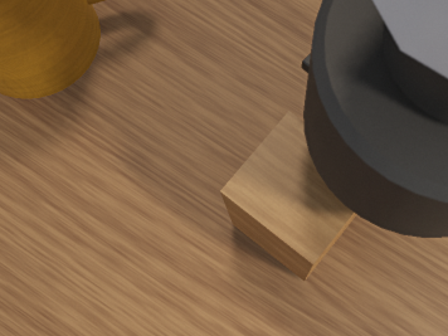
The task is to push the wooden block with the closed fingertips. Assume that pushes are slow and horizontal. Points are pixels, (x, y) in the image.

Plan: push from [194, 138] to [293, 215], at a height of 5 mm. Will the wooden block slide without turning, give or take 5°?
Yes
